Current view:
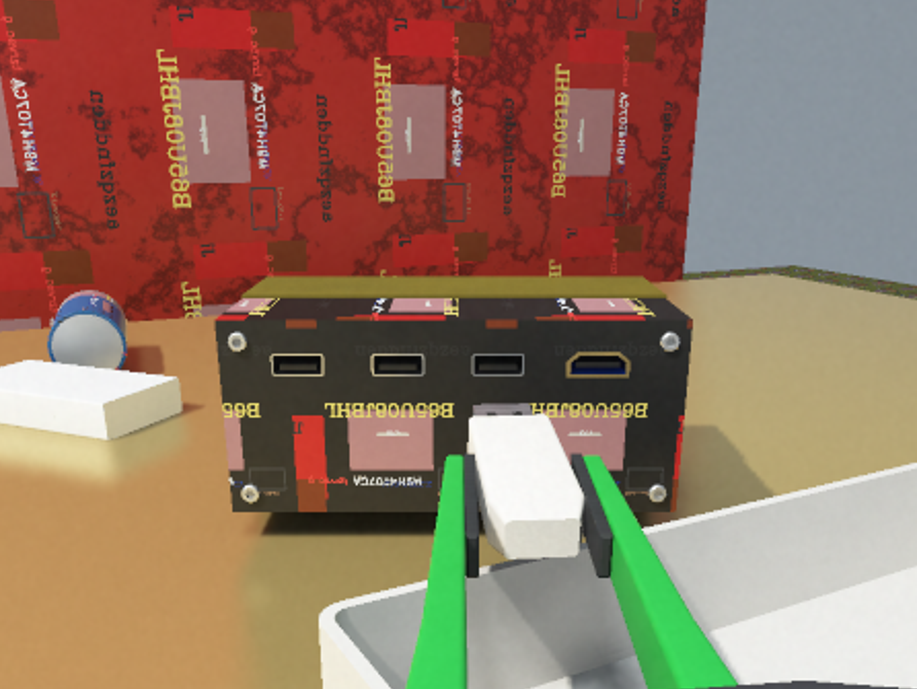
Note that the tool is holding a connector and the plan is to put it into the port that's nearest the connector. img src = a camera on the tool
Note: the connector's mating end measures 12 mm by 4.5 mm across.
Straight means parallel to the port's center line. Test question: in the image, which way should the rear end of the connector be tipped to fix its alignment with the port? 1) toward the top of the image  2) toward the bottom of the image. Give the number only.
1

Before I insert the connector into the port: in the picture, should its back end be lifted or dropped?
Lifted

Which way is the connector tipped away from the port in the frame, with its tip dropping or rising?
rising

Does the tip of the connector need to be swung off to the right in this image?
Yes.

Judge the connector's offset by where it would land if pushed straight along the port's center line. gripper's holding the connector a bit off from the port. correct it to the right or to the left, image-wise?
to the right

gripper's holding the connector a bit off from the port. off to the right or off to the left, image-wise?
to the left

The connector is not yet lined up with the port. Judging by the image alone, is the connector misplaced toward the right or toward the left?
Toward the left
